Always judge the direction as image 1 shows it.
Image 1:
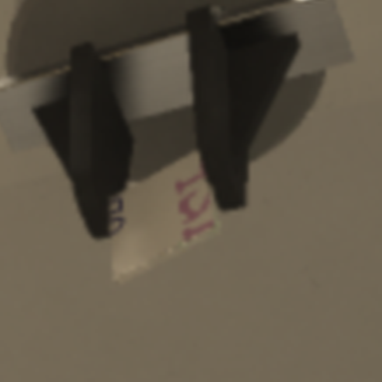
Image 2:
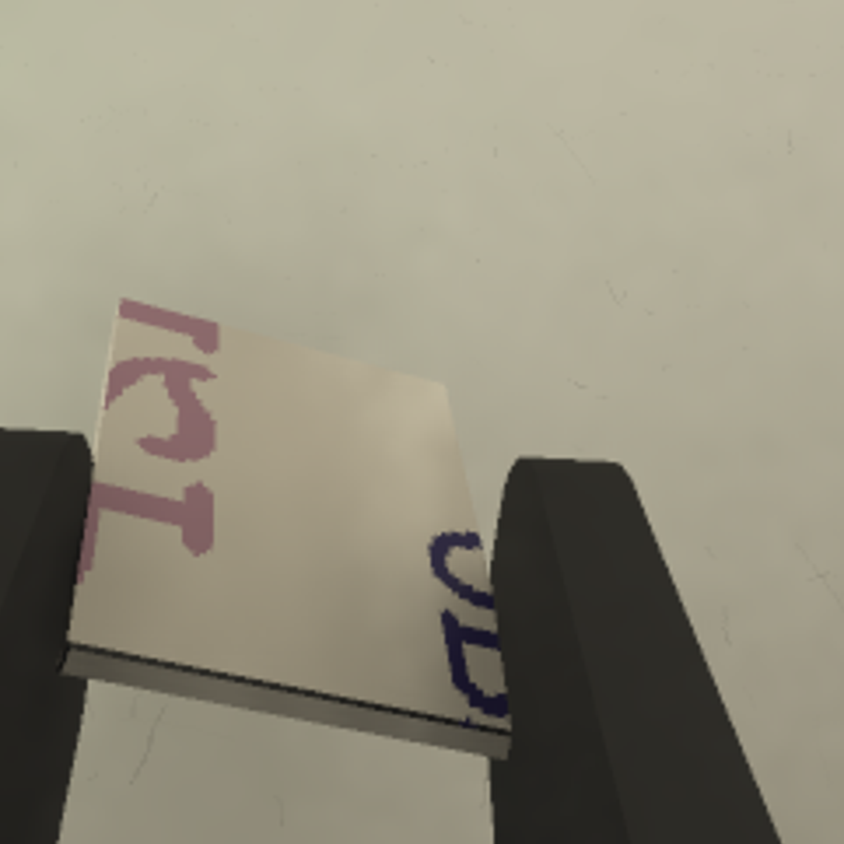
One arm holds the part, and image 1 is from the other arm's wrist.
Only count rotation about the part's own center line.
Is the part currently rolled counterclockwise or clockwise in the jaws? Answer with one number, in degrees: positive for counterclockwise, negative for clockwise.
17

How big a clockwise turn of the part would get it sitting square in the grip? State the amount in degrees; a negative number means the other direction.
17
